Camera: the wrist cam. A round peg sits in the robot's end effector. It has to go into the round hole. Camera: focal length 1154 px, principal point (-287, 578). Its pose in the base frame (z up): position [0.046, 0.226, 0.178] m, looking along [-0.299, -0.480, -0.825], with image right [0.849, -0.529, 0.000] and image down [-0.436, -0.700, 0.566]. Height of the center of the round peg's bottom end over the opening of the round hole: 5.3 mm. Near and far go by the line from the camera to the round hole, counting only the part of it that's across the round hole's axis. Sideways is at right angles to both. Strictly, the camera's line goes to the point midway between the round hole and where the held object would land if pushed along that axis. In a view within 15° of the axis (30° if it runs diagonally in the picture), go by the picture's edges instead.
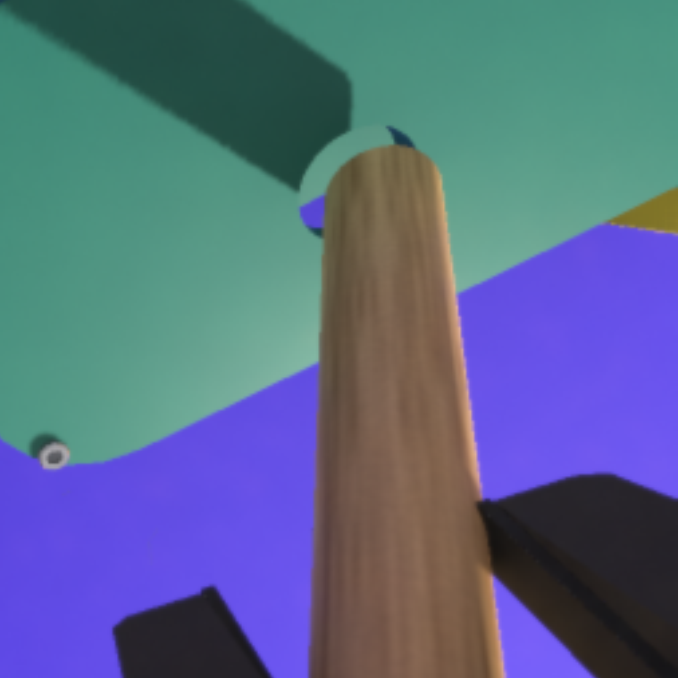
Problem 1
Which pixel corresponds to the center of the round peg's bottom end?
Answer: (381, 195)

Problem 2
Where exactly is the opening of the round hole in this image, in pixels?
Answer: (358, 185)

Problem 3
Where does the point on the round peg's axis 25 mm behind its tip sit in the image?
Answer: (386, 307)

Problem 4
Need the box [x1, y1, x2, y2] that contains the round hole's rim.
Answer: [298, 125, 418, 242]

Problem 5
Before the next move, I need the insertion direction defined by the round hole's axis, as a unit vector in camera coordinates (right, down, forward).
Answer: [0.00, -0.57, 0.82]

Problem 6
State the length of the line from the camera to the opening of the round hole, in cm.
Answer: 15.6 cm

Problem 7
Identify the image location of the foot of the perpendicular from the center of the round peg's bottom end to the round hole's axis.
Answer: (380, 199)

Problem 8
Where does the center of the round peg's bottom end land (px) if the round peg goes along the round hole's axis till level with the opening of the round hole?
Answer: (359, 182)

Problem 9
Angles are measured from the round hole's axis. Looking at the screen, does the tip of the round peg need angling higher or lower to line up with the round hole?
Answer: Lower

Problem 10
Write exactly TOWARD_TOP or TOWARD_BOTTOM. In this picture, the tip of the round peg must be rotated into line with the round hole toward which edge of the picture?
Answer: TOWARD_BOTTOM

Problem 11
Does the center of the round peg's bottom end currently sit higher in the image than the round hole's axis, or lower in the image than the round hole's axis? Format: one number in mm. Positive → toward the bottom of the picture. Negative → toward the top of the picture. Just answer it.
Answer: -0.3

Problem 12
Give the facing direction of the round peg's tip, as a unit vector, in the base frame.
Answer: [0.39, -0.06, -0.92]

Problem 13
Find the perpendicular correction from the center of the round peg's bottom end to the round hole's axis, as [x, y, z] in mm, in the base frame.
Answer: [-0.2, -0.3, 0.0]

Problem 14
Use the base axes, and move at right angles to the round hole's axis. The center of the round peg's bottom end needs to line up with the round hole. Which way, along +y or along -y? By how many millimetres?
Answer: 0.3 mm -y

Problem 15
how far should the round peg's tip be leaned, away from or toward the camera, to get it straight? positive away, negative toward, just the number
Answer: -16°

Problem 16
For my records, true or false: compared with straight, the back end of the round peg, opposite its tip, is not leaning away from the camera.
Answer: True

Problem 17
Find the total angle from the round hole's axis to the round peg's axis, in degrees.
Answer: 24
